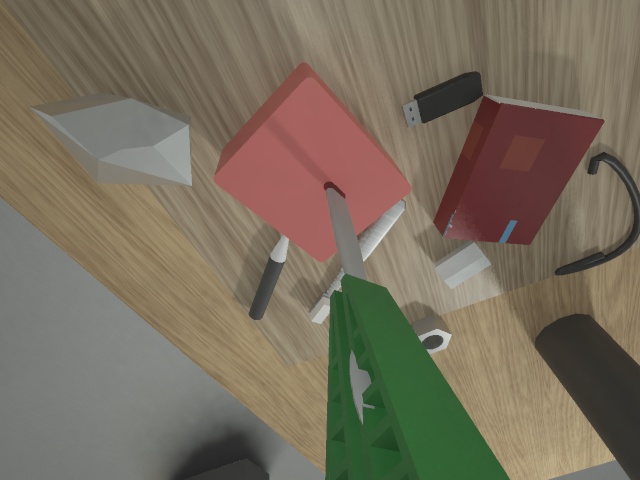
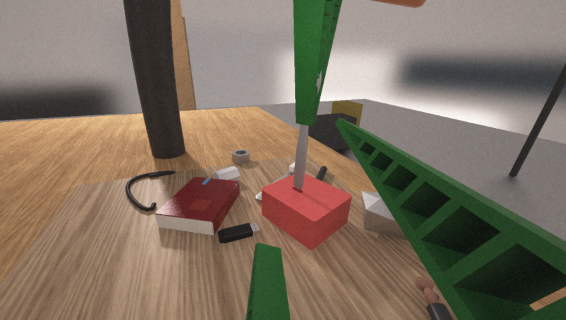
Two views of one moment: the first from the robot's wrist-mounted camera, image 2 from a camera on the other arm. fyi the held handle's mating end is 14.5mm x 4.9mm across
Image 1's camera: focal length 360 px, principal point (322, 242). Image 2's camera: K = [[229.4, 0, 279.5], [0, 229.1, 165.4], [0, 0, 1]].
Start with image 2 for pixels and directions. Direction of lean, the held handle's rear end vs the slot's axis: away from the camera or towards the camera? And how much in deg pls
Towards, 2°
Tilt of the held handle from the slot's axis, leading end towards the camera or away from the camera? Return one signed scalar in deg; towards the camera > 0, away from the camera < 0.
-2
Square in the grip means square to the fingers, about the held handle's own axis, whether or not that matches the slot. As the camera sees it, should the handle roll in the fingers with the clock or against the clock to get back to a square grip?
against the clock
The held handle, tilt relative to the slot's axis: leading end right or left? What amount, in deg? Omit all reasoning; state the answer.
Left, 2°
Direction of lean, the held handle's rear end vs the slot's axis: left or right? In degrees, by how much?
Right, 2°
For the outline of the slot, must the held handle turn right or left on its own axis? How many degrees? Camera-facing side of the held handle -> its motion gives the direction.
Left, 2°
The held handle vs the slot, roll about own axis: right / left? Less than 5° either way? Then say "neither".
neither
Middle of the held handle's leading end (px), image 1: (335, 194)
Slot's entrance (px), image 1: (334, 191)
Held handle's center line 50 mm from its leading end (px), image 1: (347, 243)
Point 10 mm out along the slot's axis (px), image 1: (337, 200)
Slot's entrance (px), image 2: (297, 189)
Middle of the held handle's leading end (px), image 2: (297, 187)
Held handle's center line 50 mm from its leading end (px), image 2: (301, 150)
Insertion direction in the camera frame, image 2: [-0.02, 0.90, 0.43]
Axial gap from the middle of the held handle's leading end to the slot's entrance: 2.7 mm
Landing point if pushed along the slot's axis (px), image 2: (297, 189)
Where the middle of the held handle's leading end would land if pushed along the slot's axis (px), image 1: (334, 191)
